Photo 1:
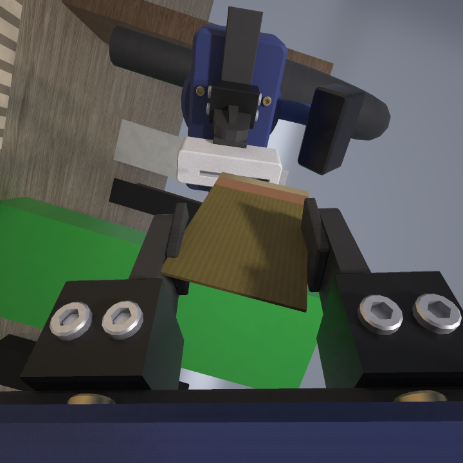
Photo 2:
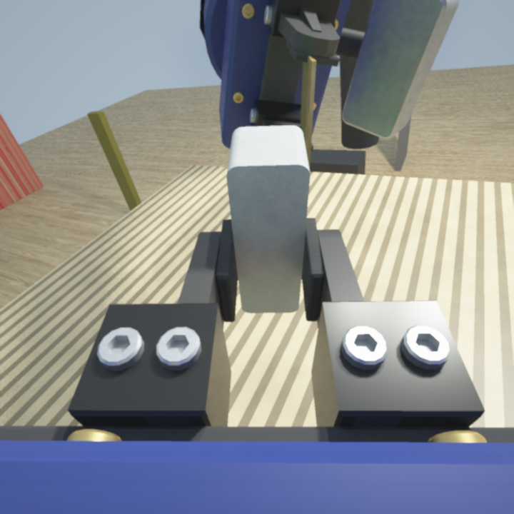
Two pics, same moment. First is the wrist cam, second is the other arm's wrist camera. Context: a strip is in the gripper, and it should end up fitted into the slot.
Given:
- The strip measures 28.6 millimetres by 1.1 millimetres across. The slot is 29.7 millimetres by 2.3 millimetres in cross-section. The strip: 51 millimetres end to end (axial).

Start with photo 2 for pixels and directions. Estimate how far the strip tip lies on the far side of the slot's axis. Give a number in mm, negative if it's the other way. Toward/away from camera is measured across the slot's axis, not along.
-6.4
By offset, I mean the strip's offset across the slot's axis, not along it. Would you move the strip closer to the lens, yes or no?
No
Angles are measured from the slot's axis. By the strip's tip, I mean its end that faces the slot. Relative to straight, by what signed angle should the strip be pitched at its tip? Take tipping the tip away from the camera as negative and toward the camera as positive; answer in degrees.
-12°
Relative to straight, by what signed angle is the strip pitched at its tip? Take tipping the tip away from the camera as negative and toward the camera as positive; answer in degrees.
+12°
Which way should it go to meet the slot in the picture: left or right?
Left
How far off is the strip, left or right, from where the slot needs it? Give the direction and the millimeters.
14.9 mm right
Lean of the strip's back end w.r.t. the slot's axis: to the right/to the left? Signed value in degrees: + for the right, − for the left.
1
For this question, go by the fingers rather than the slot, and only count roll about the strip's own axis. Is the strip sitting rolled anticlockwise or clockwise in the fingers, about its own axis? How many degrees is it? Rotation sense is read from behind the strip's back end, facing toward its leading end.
Clockwise, 11°
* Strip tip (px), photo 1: (264, 182)
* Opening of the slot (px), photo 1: (234, 177)
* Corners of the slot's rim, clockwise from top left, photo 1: (199, 170), (269, 180), (268, 184), (198, 175)
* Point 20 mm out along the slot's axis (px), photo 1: (233, 202)
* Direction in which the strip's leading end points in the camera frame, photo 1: [0.21, -0.53, 0.82]
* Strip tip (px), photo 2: (310, 118)
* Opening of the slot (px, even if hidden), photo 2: (262, 201)
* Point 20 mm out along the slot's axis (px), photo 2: (262, 160)
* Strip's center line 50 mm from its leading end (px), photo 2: (302, 92)
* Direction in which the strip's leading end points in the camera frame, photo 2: [-0.07, 0.55, -0.83]
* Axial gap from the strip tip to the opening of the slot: 28.3 mm
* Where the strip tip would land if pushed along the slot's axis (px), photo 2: (322, 170)
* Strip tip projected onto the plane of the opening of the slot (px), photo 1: (259, 149)
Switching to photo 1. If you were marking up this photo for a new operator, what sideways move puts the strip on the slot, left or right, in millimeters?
Left, 11.0 mm
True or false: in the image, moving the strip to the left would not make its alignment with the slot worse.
True
